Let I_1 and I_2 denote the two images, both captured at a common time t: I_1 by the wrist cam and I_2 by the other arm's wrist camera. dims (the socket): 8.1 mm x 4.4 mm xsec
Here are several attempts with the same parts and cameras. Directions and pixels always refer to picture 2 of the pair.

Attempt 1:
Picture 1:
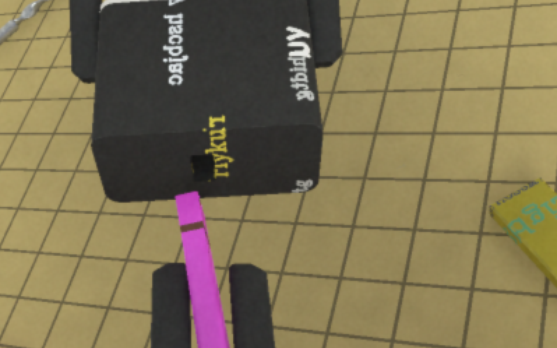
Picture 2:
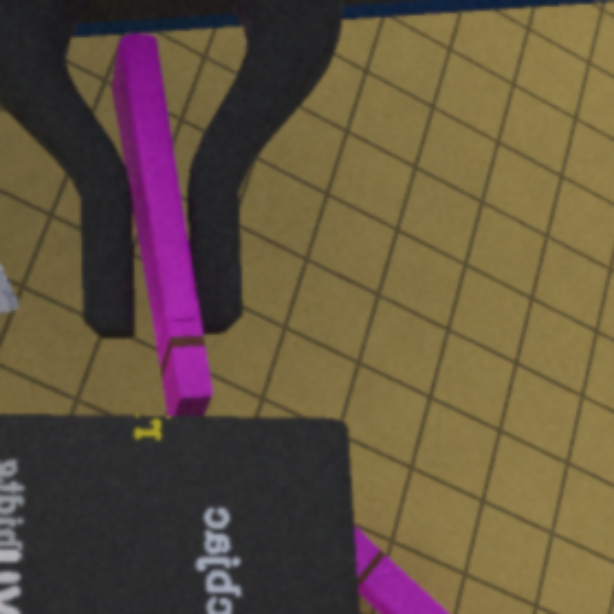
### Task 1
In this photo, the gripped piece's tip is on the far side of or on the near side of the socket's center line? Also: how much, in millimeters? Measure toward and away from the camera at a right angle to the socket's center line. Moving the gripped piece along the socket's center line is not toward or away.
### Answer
1.7 mm to the far side
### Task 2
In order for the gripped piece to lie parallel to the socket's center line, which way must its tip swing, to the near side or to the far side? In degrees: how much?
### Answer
0.8° to the near side
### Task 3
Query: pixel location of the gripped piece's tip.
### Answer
x=191, y=412
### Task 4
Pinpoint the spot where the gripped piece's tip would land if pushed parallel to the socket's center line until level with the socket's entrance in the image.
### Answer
x=192, y=464
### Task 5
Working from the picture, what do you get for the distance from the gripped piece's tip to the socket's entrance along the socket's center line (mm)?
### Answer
7.0

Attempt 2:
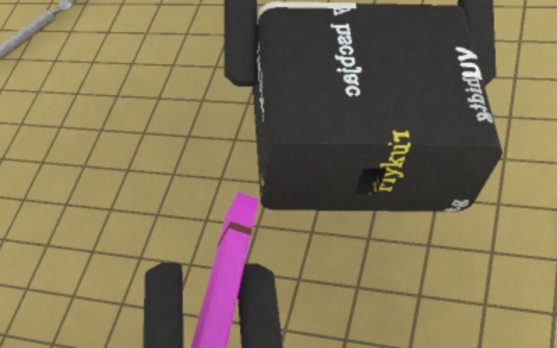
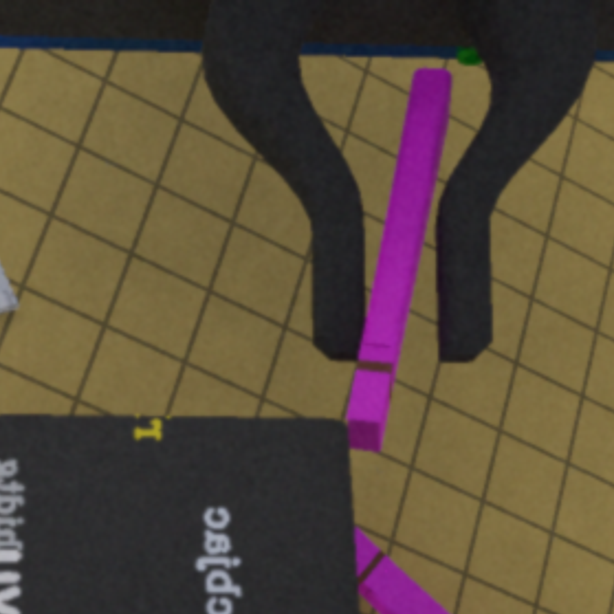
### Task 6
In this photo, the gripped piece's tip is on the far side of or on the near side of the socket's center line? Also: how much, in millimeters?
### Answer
5.7 mm to the far side
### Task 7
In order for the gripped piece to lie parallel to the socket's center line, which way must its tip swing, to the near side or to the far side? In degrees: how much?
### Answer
2.2° to the far side
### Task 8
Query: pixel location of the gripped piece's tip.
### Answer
x=363, y=436
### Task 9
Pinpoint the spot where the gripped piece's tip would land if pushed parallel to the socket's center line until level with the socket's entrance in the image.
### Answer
x=365, y=468
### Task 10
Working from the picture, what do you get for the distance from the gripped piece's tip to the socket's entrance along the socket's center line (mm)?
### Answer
4.3

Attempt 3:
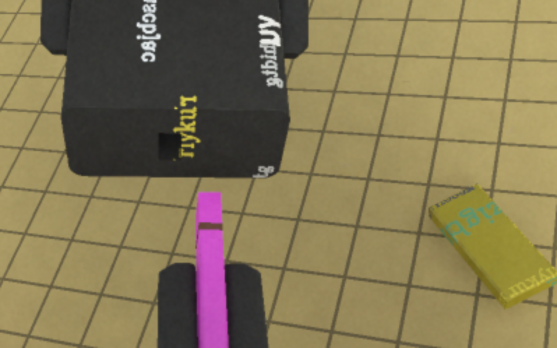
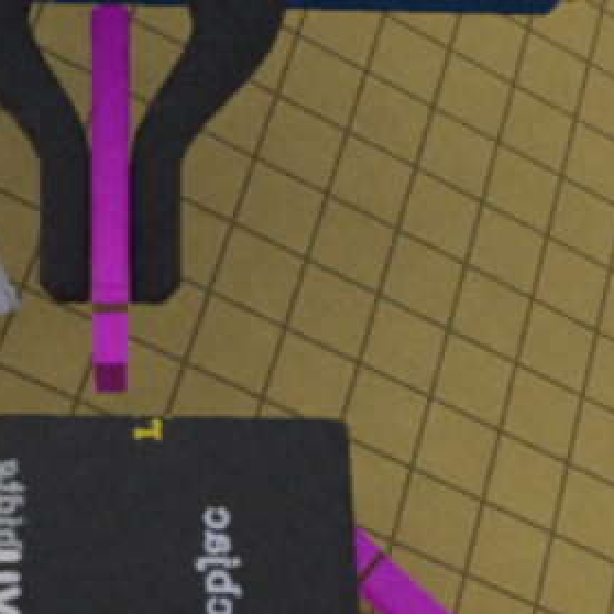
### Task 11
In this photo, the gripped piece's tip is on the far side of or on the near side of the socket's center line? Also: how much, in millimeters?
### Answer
1.5 mm to the far side
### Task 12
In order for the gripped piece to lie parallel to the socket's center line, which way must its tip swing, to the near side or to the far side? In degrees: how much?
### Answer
0.0°
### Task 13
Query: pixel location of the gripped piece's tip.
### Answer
x=110, y=378
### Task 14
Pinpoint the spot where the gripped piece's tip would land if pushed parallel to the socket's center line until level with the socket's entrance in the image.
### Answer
x=110, y=464
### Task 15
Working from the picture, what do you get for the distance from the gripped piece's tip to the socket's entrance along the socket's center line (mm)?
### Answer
11.6

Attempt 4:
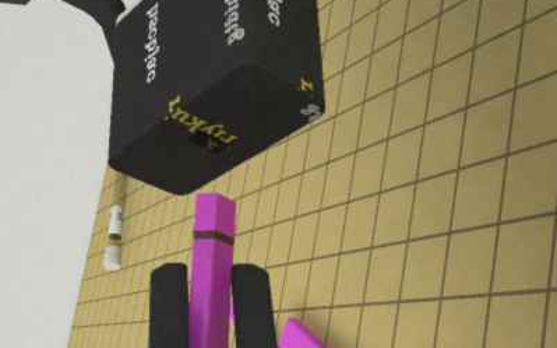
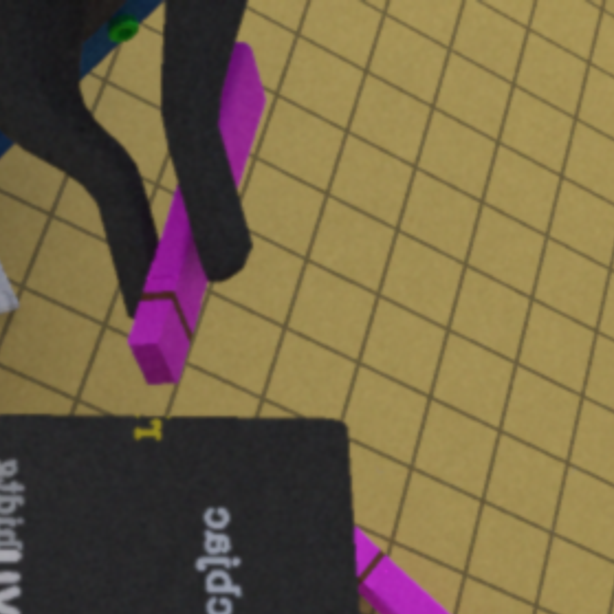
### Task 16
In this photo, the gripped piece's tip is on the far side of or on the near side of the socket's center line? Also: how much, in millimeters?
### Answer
0.1 mm to the near side
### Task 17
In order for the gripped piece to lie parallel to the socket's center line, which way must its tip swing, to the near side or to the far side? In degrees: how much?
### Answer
9.0° to the far side
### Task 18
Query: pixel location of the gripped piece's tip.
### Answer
x=152, y=364
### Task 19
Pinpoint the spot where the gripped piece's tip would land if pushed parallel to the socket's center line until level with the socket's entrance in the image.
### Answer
x=153, y=458
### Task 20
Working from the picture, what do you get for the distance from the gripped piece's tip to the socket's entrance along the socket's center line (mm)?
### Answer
12.6

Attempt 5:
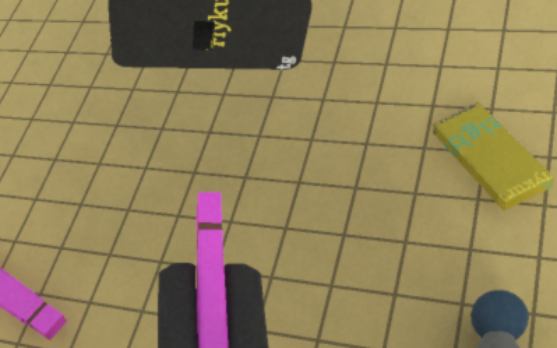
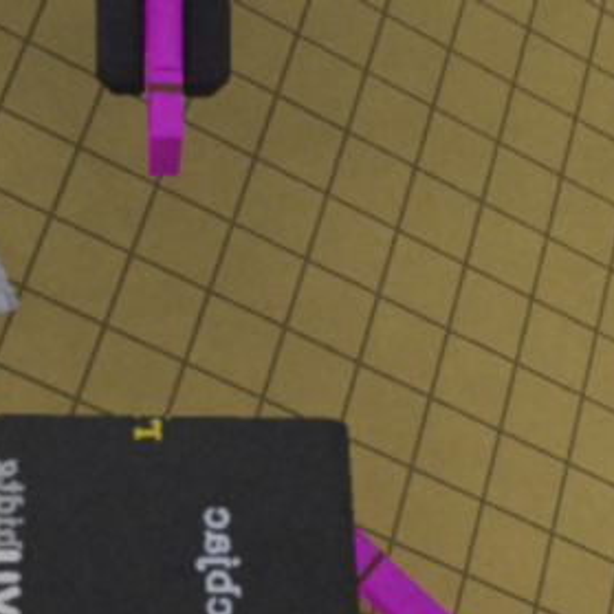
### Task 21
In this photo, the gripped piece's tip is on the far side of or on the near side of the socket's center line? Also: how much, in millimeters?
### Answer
0.0 mm
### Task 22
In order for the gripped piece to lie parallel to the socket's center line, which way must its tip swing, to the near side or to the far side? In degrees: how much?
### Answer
0.0°
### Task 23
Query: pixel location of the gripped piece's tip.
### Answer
x=165, y=157
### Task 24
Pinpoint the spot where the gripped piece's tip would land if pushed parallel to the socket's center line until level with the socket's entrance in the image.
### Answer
x=170, y=458
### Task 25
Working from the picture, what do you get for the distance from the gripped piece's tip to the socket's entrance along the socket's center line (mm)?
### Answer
42.8
